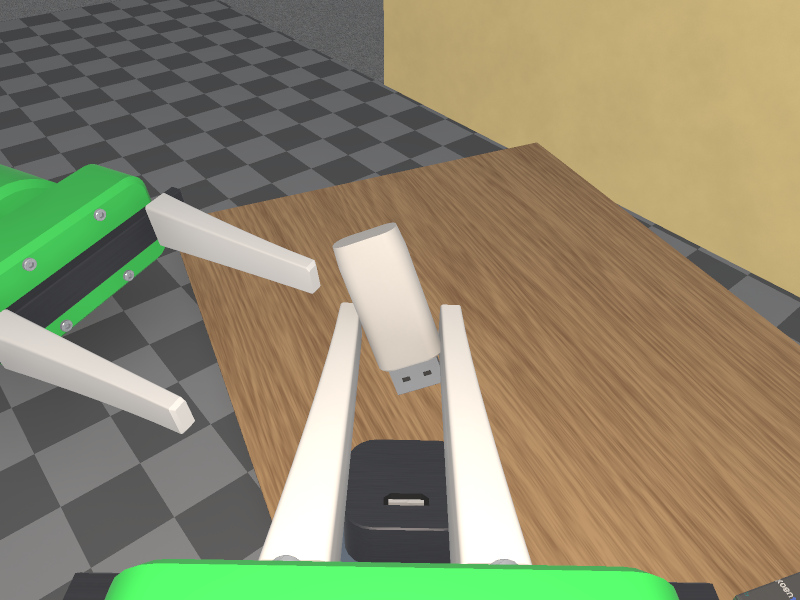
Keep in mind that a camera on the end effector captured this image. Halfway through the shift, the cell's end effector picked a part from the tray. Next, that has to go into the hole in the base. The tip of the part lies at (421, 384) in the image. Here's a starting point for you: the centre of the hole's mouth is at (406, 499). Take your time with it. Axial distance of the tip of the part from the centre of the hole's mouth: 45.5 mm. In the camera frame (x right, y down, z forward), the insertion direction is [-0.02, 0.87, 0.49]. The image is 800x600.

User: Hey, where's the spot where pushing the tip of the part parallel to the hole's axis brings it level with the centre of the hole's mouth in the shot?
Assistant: (417, 499)
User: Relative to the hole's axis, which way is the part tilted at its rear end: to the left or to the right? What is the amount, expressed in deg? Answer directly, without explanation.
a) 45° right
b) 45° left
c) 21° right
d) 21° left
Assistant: d
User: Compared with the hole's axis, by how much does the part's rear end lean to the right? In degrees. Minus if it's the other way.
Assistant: -21
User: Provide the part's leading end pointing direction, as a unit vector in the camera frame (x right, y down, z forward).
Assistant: [0.33, 0.88, 0.34]
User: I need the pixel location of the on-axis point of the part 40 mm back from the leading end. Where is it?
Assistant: (373, 258)
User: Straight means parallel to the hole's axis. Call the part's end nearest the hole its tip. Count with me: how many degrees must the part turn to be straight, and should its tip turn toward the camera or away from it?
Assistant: 8 degrees, away from the camera.
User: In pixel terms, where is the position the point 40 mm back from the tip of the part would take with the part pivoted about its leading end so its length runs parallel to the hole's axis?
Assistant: (427, 258)
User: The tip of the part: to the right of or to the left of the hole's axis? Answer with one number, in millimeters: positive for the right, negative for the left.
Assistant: 3
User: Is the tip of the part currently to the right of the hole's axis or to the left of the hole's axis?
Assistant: Right
